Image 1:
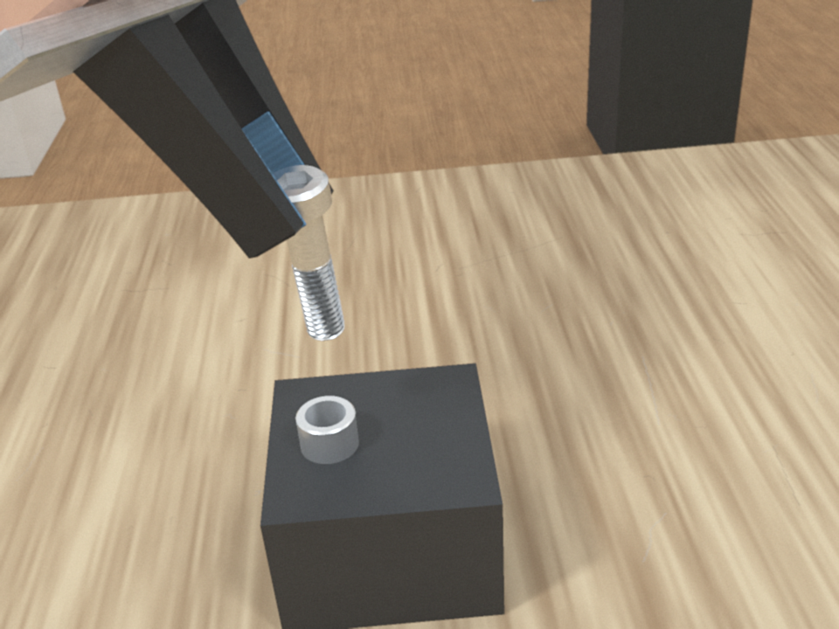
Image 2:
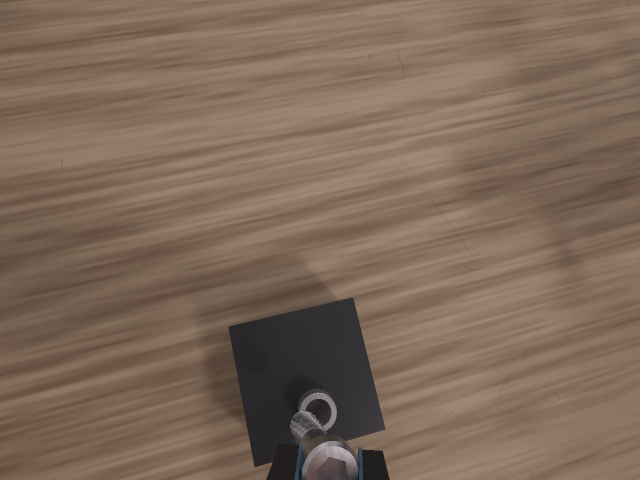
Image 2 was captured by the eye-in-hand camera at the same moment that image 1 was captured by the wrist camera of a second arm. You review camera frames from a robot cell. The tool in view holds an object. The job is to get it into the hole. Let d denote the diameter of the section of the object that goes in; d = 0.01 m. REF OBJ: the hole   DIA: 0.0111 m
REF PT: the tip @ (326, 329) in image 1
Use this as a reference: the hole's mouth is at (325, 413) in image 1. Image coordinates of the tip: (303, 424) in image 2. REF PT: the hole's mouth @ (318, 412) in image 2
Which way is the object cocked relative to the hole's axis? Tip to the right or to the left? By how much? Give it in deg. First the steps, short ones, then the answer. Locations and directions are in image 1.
Tip at (326, 329)
30 mm back along its center line: (305, 233)
If it were straight, that would be at (312, 227)
The difference has a component of 7.8 px to the left
At about 4.19 px/mm, that's 7.8 / 4.19 = 1.9 mm
Its back end leans asin(1.9 / 30) = 4° that way, so its tip points to the right
So: 4° right
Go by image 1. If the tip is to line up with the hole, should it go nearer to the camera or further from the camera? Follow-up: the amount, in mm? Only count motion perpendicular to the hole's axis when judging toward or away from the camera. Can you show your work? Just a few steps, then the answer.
Image 1: tip at (326, 329), hole at (325, 413)
Image 2: tip at (303, 424), hole at (318, 412)
Let g be the gap along the axis, d the offset away from image 1's camera, and s the offset to the right in image 1
s ≈ 3.3 mm
In image 1 it looks 21.4 mm out along the axis: 0.78 g + 0.63 d - 0.01 s = 21.4
In image 2 it looks -6.5 mm across the axis (right is positive): -0.99 d + 0.12 s = -6.5
Solving: g = 21.9 mm, d = 7.0 mm
So: 7.0 mm nearer
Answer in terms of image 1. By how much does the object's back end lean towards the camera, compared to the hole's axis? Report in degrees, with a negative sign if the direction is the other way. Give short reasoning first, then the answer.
If it were straight, the object would be seen about 56° from end-on
It's seen about 51° from end-on
Its back end leans 56 - 51 = 5° nearer to the camera, so its tip points further from the camera
So: +5
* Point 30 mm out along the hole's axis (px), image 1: (311, 319)
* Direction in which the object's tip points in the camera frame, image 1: [0.11, 0.77, 0.63]
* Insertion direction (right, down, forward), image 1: [0.06, 0.83, 0.55]
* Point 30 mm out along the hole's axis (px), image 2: (327, 432)
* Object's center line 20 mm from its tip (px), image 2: (314, 442)
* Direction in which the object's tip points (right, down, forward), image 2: [-0.20, 0.17, 0.96]
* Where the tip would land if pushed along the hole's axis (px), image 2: (300, 410)
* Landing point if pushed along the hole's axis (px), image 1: (335, 395)
